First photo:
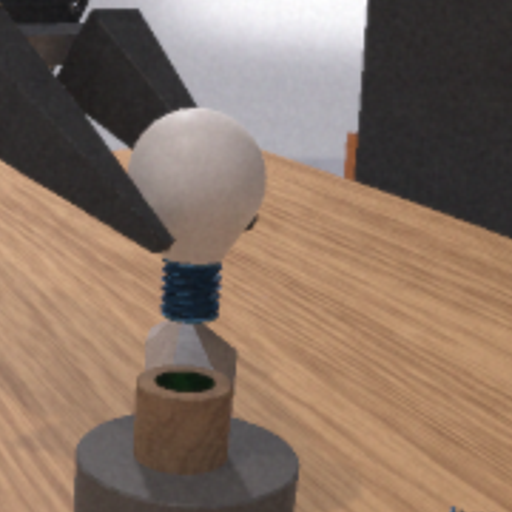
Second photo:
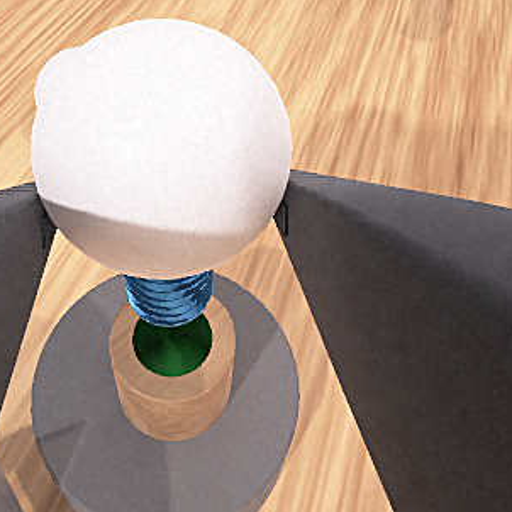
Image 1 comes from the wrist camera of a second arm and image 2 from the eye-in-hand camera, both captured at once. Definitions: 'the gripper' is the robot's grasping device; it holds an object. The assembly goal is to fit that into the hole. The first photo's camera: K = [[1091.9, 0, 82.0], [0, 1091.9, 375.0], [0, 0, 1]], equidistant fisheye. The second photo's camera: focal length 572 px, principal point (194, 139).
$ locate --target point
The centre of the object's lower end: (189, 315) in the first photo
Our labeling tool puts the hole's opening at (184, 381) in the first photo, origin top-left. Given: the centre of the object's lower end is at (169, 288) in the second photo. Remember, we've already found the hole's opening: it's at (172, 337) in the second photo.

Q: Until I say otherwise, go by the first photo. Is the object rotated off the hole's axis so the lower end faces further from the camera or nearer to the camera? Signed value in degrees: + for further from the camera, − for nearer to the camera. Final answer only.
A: -0.1

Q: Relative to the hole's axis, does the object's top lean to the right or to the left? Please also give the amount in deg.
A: 0.0 degrees
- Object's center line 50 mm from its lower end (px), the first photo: (199, 136)
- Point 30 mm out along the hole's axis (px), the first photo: (190, 279)
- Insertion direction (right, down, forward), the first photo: [-0.02, 0.93, 0.36]
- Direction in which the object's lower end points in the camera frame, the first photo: [-0.02, 0.93, 0.35]
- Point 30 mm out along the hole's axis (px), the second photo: (169, 258)
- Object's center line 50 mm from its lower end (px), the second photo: (160, 89)
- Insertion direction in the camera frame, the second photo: [-0.01, 0.72, 0.70]
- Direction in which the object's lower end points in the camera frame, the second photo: [-0.01, 0.71, 0.70]
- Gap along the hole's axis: 19.7 mm
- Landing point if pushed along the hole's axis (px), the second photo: (171, 336)
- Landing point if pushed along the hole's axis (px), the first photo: (185, 381)
